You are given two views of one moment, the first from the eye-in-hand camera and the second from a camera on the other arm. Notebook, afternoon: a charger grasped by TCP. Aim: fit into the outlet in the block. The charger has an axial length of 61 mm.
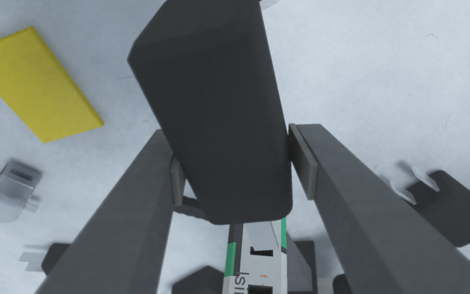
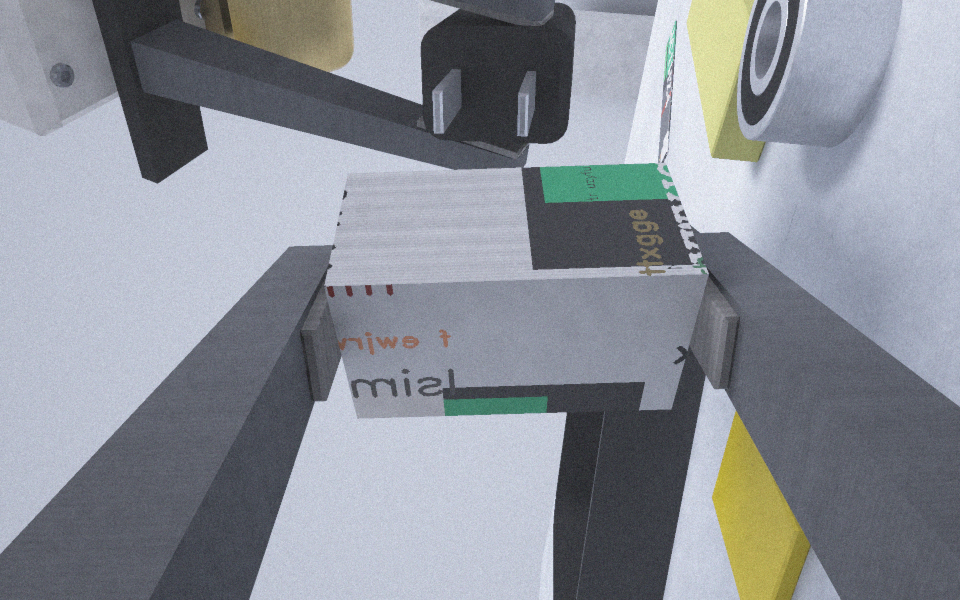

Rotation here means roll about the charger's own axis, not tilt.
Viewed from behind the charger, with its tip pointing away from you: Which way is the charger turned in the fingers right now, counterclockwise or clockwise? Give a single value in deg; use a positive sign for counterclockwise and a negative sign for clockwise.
-8
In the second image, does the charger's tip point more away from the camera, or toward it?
Toward
